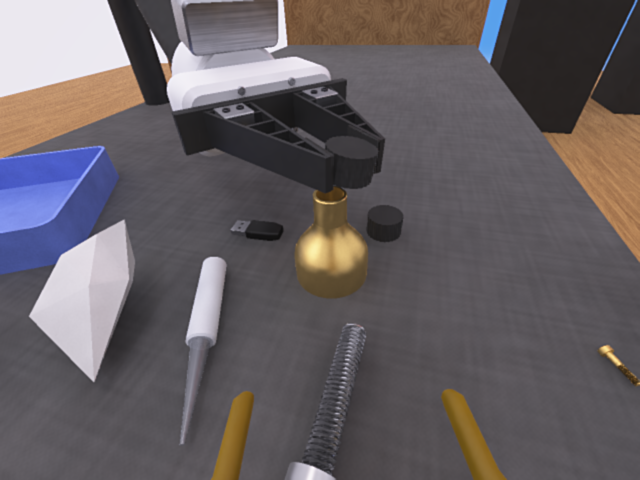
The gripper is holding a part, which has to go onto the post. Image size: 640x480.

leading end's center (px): x=346, y=175
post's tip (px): x=329, y=193
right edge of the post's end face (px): x=347, y=193
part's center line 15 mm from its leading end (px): x=352, y=147
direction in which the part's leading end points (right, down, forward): [-0.12, 0.77, 0.63]
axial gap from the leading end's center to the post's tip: 10.9 mm
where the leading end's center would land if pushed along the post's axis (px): x=346, y=194
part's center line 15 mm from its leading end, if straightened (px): x=347, y=146
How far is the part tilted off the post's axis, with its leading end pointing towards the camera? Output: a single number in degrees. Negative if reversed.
-1
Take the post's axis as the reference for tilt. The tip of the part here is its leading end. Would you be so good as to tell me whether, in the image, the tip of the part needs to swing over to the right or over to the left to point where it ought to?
It needs to swing 9° over to the right.
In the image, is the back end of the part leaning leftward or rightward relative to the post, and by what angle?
Rightward, 9°
